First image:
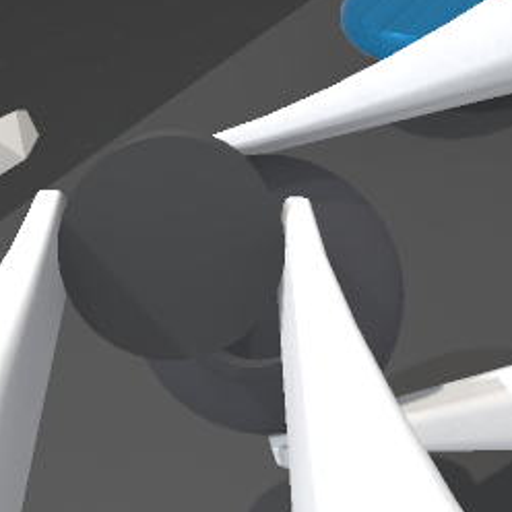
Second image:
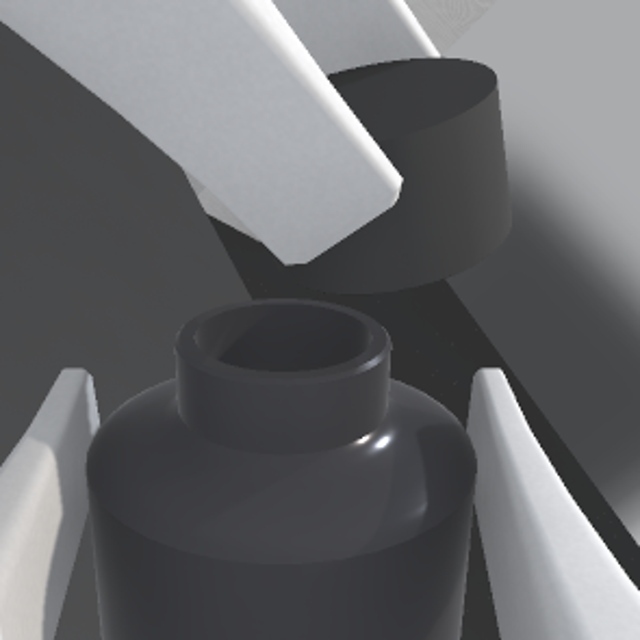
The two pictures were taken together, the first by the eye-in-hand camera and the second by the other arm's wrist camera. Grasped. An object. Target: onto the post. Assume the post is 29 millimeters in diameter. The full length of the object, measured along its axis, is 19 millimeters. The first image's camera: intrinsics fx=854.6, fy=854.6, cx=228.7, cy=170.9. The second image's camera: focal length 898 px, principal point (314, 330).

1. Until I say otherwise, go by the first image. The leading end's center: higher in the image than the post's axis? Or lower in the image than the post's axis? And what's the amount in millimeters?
higher, 12.3 mm
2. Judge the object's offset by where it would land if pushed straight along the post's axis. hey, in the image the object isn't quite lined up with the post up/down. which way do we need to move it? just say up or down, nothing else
down
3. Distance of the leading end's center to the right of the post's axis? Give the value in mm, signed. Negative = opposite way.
-10.1
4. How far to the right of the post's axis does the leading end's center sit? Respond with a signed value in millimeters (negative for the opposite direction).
-10.1
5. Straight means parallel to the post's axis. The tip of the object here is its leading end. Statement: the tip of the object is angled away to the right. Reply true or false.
false
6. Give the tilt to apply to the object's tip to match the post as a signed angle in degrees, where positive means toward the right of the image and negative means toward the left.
+11°
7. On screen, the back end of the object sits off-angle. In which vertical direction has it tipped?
Down
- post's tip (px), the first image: (248, 298)
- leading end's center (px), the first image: (176, 227)
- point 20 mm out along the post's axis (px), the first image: (228, 307)
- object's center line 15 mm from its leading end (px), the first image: (172, 244)
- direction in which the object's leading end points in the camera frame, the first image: [-0.02, -0.10, 0.99]
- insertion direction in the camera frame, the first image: [0.17, 0.08, 0.98]
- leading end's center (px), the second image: (391, 235)
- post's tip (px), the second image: (283, 334)
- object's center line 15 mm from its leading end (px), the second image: (372, 131)
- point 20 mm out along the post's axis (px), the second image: (283, 188)
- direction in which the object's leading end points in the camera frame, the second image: [0.21, 0.84, 0.50]
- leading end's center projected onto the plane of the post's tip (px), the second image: (387, 317)
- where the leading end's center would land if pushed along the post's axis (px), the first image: (192, 228)
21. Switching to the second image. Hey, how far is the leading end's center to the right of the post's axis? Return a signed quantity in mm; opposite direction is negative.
14.2
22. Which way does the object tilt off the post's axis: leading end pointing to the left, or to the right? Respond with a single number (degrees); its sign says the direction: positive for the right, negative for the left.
13
